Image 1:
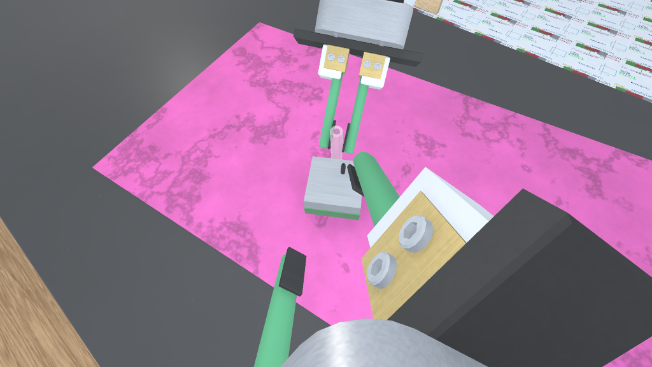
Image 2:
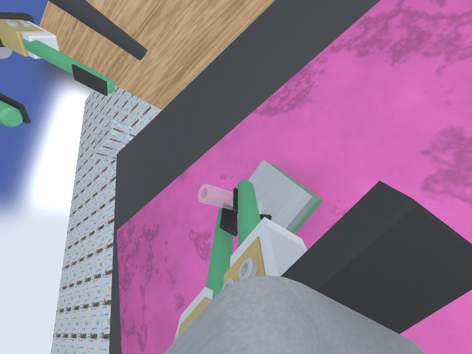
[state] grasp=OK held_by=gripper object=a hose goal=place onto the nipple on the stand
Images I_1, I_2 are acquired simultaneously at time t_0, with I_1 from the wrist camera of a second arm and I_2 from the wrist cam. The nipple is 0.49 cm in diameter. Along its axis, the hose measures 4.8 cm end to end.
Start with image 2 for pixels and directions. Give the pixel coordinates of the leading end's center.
(256, 208)
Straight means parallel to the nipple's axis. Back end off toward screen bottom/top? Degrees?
Toward screen top, 5°
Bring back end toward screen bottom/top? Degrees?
Toward screen bottom, 5°
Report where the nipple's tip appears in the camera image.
(260, 217)
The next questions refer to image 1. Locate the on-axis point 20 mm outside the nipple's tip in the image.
(344, 153)
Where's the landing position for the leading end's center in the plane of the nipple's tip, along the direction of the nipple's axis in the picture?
(336, 164)
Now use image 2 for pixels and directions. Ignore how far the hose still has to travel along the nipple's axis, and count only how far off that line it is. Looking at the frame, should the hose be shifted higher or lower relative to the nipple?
Lower
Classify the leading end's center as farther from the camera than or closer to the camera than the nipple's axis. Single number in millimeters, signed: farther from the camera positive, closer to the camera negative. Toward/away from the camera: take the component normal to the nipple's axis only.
-3.3
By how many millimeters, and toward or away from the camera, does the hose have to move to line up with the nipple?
3.3 mm away from the camera.
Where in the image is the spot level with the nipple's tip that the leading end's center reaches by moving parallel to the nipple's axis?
(264, 209)
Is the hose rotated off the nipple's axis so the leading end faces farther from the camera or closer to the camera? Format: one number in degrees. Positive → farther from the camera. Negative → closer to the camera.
-6
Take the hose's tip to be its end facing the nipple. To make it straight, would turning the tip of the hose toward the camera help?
No
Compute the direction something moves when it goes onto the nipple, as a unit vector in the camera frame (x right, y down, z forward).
[0.58, 0.20, 0.79]
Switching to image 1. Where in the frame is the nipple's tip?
(343, 164)
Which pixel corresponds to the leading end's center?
(336, 158)
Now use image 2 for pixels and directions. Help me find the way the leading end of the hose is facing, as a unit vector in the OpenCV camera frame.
[0.65, 0.28, 0.70]
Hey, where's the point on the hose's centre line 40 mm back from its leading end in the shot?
(214, 196)
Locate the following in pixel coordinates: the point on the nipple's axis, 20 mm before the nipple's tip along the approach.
(245, 216)
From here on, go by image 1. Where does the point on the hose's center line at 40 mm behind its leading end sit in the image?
(336, 136)
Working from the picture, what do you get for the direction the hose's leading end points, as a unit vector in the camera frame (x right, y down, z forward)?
[0.04, 0.34, 0.94]
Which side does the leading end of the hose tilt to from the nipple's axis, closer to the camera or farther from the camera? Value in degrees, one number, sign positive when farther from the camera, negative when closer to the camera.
8
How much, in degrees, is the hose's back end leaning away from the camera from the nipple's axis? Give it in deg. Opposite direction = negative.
-8
